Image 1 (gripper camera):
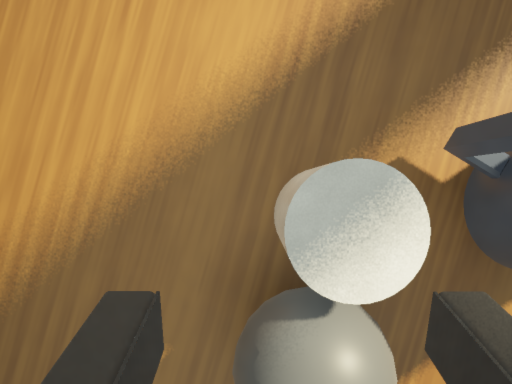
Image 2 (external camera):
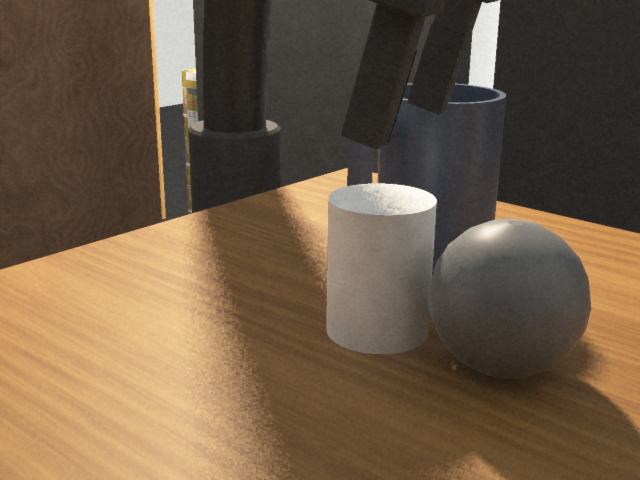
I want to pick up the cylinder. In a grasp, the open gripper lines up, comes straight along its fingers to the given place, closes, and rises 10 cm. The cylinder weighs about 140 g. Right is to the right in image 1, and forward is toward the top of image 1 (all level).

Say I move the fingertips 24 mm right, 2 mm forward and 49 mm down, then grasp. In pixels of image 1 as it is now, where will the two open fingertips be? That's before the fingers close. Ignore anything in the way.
(259, 268) and (433, 269)

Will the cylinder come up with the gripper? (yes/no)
yes
